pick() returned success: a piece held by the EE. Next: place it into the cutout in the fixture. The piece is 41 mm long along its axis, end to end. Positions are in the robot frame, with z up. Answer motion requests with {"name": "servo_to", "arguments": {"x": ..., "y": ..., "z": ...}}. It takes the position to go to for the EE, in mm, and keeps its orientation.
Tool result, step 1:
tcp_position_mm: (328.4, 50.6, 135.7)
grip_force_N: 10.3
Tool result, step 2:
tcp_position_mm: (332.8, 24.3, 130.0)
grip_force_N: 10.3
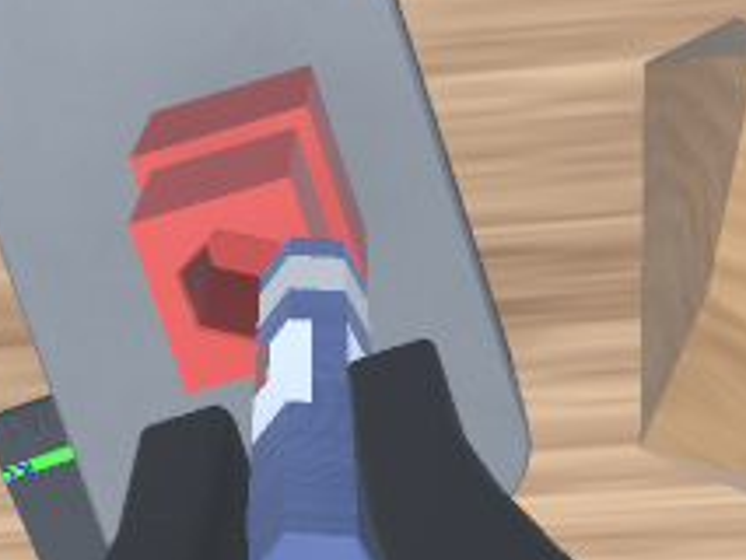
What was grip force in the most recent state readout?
10.3 N

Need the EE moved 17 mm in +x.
{"name": "servo_to", "arguments": {"x": 349.8, "y": 24.3, "z": 130.0}}

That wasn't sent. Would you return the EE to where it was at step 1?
{"name": "servo_to", "arguments": {"x": 328.4, "y": 50.6, "z": 135.7}}
